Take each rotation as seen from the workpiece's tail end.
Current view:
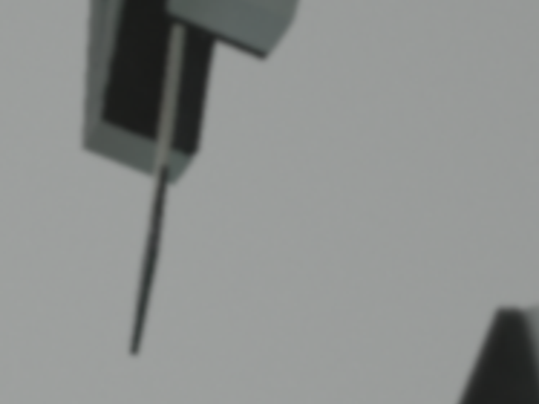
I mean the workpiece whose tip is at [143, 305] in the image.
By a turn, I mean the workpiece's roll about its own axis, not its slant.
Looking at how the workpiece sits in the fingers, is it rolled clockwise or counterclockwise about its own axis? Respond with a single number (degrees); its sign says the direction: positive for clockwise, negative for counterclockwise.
+18
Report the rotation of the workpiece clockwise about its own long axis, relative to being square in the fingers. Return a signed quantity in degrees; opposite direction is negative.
+18
